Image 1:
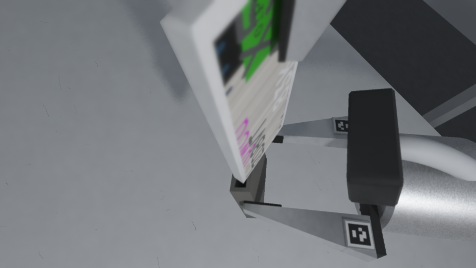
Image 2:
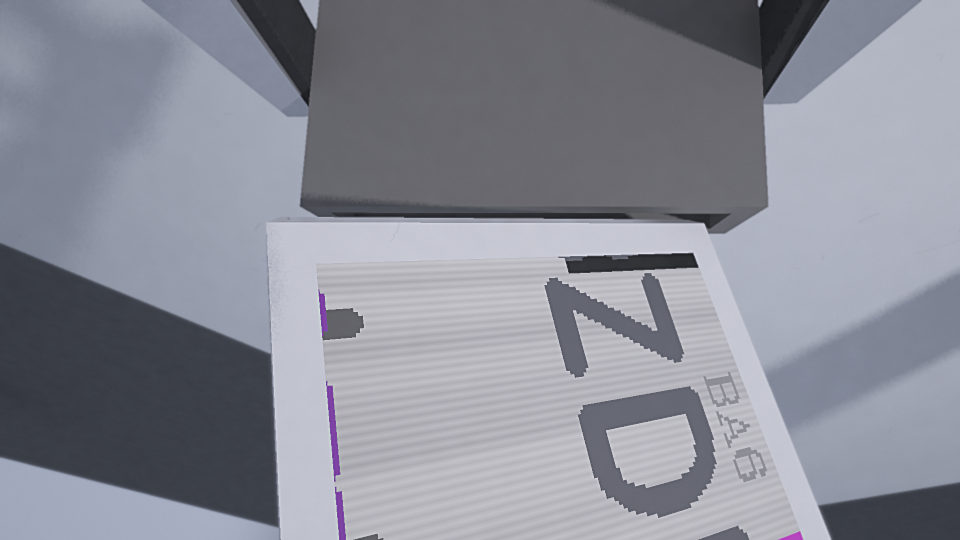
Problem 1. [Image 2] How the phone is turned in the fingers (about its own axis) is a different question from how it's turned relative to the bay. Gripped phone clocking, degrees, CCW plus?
-30.1°

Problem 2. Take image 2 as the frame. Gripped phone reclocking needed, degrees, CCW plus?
+30.1°

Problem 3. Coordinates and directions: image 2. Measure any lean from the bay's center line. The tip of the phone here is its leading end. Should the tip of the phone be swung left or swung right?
It should be swung right.

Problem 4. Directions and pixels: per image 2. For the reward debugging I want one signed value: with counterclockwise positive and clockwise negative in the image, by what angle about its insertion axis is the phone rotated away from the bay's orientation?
-30.1°

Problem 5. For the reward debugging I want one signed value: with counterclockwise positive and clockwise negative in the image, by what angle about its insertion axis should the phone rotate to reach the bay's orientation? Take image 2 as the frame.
30.1°

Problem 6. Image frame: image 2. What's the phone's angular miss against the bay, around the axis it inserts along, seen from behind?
30.1 degrees clockwise

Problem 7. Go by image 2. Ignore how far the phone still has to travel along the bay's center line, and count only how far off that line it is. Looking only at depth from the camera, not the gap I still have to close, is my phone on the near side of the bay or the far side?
It's on the near side.

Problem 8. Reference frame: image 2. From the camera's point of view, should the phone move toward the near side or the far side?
Toward the far side.

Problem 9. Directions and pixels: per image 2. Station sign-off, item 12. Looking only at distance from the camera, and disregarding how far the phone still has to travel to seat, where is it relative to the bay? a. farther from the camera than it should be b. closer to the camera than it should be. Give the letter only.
b

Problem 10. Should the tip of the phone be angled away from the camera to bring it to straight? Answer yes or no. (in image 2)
no

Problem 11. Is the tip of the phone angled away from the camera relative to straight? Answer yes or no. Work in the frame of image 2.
yes

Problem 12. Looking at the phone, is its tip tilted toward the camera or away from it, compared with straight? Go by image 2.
away

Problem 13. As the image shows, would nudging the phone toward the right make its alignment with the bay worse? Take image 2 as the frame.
No
